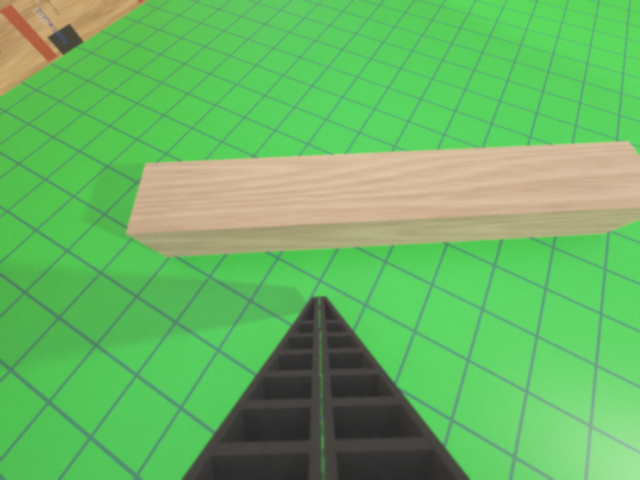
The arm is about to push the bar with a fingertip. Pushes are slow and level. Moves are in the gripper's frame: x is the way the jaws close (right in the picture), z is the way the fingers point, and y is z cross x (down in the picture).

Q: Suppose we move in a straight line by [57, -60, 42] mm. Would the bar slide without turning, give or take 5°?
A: Yes

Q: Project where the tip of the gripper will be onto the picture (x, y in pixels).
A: [411, 178]

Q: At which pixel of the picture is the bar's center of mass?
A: [390, 200]
